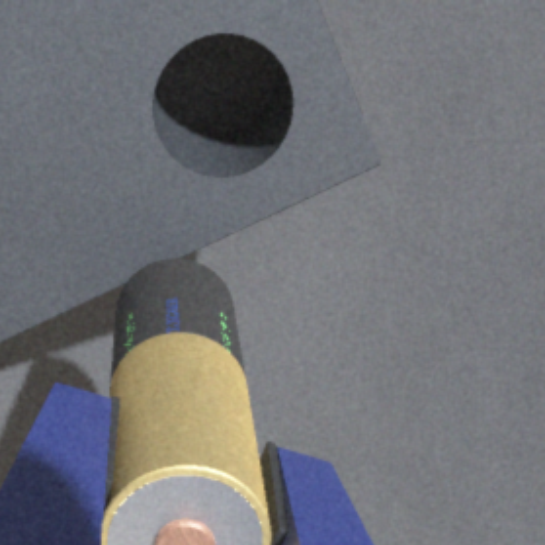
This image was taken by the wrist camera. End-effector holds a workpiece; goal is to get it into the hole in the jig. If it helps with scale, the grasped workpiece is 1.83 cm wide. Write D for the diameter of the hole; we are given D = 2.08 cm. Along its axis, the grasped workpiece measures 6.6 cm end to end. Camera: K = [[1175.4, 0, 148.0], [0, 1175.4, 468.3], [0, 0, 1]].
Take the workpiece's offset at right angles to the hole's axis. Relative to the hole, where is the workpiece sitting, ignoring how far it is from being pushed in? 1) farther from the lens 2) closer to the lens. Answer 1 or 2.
1

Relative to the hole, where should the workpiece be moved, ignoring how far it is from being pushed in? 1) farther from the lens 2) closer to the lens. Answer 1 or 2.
2

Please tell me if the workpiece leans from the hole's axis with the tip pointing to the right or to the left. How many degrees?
left, 0.6°

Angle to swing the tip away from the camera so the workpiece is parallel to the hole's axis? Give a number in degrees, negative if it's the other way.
0.3

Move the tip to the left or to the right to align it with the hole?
right

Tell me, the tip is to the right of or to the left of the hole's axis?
left
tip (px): (174, 314)
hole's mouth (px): (222, 107)
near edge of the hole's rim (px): (218, 33)
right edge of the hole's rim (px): (293, 100)
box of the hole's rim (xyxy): [152, 33, 293, 177]
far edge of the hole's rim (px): (227, 177)
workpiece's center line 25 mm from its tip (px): (177, 383)
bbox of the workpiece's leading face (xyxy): [115, 257, 234, 368]
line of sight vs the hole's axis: 12.1°
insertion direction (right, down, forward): [0.01, -0.48, 0.88]
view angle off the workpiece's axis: 21.7°

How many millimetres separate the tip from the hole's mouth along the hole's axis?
Can't tell exactly from nearly end-on: probably 0 to 19 mm. A side view would help.
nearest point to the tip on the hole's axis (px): (225, 118)
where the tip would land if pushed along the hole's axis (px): (174, 296)
